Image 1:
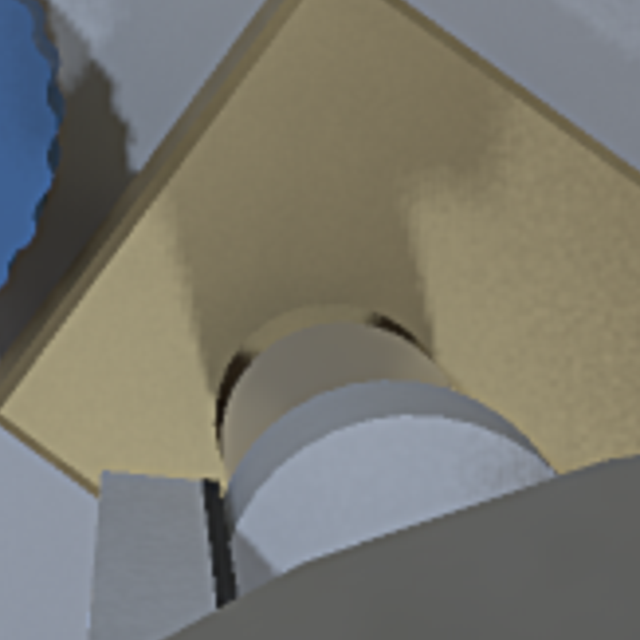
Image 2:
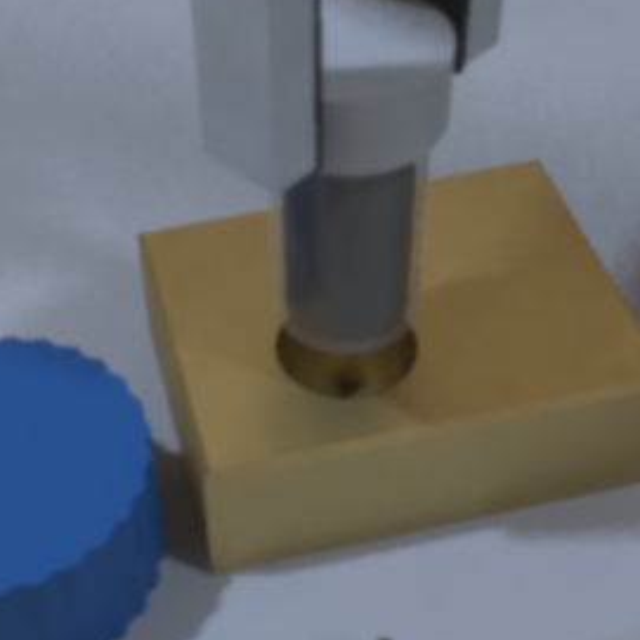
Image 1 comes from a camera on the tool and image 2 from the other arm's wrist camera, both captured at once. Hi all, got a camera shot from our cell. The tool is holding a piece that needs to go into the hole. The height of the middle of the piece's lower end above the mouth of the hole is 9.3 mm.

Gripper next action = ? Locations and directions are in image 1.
It's lined up and straight, so push it straight in.
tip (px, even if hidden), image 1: [342, 440]
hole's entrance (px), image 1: [332, 420]
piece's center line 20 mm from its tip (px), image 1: [365, 494]
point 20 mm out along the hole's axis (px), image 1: [354, 469]
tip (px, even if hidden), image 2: [346, 306]
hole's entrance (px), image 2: [346, 345]
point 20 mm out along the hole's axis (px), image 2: [348, 259]
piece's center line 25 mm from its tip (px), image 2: [348, 189]
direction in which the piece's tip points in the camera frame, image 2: [0.06, 0.69, 0.72]
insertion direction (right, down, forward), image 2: [0.06, 0.69, 0.72]
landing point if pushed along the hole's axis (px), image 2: [345, 345]
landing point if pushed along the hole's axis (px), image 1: [332, 419]
